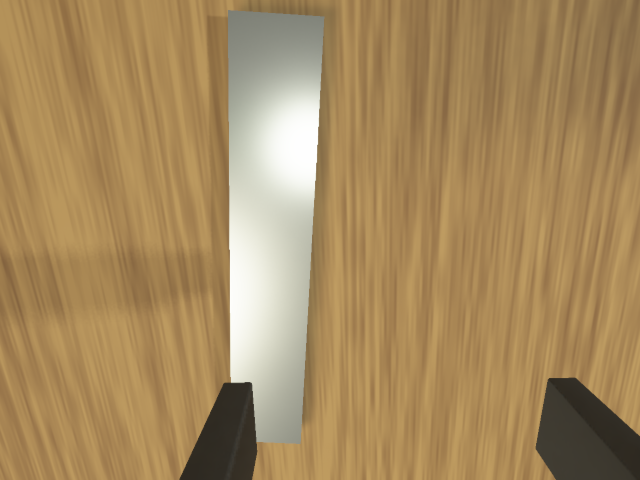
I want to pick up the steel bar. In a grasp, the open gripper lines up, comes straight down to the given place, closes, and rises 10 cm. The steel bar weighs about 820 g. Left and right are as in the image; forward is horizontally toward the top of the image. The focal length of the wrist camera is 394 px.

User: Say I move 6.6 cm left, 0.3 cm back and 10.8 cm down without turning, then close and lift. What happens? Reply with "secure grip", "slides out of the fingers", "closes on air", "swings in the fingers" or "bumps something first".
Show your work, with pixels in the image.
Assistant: Open fingertips: [157, 266] and [291, 264]
Their height above the table: 0.8 cm
Way in: a finger hits the steel bar at [291, 247].
Answer: bumps something first

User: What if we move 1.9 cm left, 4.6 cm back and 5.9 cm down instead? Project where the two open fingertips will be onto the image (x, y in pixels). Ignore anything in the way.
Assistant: [237, 406] and [399, 404]

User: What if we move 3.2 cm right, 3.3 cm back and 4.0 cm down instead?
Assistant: [367, 413] and [556, 410]
